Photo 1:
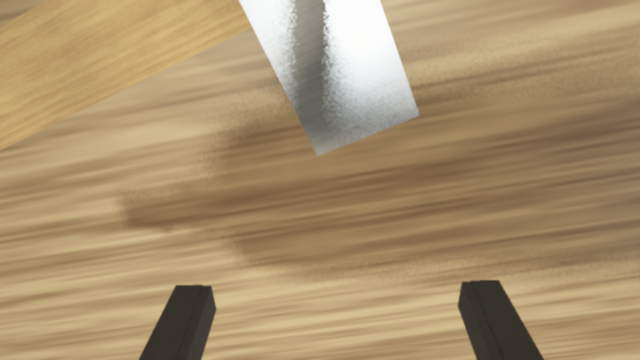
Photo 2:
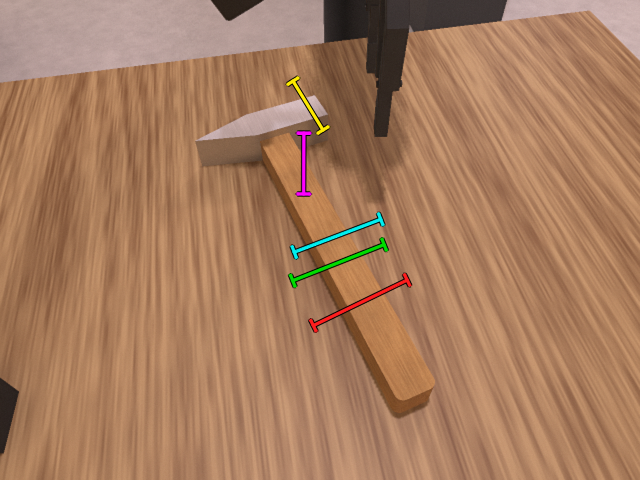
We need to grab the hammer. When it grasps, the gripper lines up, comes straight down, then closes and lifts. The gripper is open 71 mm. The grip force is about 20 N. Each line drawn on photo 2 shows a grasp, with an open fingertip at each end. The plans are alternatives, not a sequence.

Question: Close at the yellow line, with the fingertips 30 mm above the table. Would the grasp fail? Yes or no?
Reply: Yes

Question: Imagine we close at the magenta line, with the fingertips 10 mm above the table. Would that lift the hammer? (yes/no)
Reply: no
